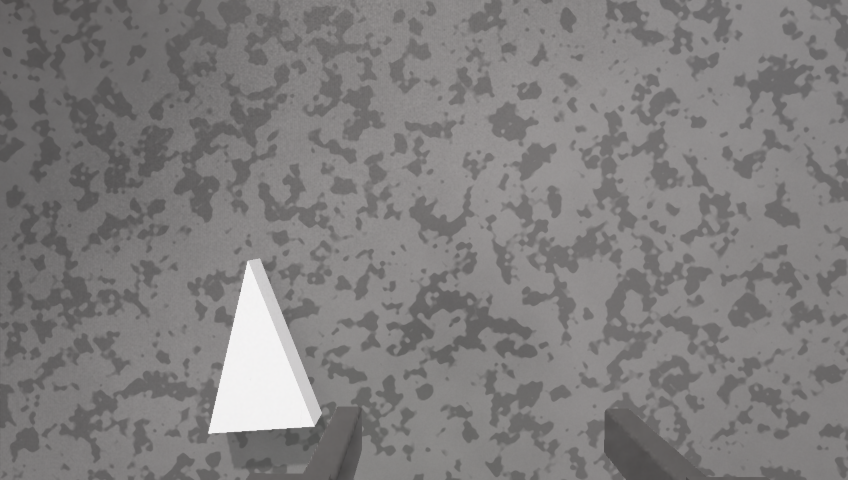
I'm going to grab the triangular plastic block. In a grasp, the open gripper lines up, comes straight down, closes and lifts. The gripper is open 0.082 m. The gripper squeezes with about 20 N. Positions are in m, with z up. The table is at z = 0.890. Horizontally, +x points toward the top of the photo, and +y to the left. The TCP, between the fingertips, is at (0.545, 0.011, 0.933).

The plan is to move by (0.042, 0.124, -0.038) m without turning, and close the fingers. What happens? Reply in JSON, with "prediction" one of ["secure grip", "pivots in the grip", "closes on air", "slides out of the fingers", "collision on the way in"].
{"prediction": "secure grip"}

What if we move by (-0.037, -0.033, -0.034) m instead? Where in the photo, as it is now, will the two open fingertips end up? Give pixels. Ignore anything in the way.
(451, 476) and (644, 478)

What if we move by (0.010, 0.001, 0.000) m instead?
(358, 400) and (598, 401)

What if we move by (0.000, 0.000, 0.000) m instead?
(362, 427) and (602, 429)

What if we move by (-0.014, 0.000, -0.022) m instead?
(371, 435) and (578, 437)
